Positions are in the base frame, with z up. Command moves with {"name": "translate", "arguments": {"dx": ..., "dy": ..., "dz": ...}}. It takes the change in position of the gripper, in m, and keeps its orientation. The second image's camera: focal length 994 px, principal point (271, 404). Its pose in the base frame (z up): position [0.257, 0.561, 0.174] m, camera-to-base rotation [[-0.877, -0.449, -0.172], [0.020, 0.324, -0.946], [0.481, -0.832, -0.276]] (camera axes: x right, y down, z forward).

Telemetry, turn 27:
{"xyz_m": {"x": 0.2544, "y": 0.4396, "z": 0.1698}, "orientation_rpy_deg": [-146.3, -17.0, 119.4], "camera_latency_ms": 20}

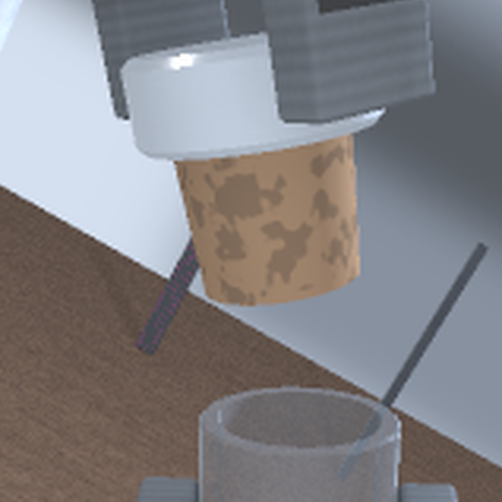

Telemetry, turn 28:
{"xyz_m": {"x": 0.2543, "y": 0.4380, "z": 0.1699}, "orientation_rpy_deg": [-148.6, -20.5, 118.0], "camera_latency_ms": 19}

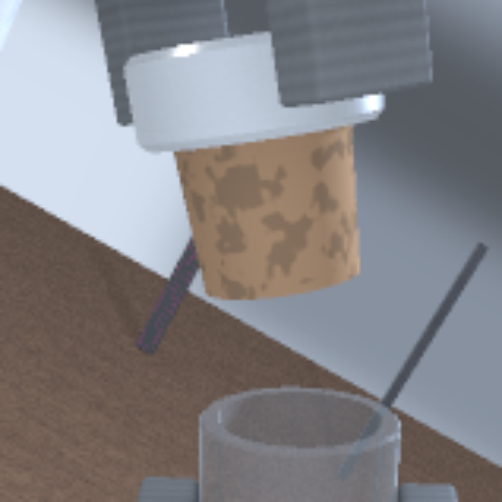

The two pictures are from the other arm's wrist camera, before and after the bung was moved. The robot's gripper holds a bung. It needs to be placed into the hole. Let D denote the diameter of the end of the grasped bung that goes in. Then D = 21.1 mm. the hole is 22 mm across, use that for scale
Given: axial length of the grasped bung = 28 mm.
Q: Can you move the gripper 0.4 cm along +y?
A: {"name": "translate", "arguments": {"dx": 0.0000, "dy": 0.0040, "dz": 0.0000}}
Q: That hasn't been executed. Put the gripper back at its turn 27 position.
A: {"name": "translate", "arguments": {"dx": 0.0001, "dy": 0.0016, "dz": -0.0001}}
